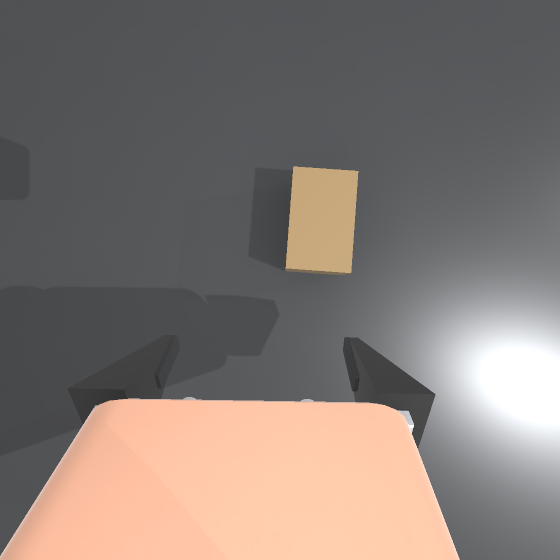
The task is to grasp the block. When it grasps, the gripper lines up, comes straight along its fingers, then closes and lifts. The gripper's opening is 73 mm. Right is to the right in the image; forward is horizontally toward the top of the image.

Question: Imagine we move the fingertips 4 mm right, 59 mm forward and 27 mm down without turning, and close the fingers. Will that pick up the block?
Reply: No.

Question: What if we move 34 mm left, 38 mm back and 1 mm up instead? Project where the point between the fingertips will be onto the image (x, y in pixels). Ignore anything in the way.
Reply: (184, 429)
